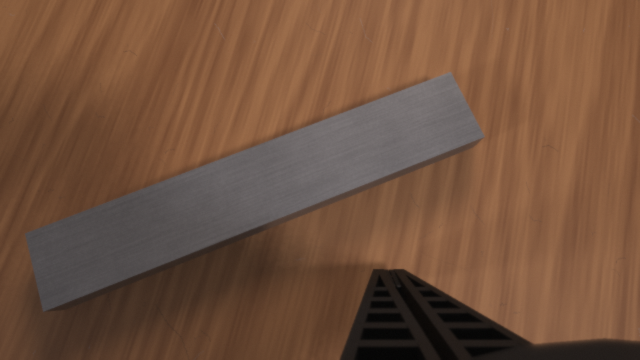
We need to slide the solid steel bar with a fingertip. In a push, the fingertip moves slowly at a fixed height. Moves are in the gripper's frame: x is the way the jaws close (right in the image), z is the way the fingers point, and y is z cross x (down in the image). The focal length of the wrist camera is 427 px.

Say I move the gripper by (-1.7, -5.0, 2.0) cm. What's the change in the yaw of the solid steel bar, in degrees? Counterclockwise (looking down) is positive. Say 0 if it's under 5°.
17
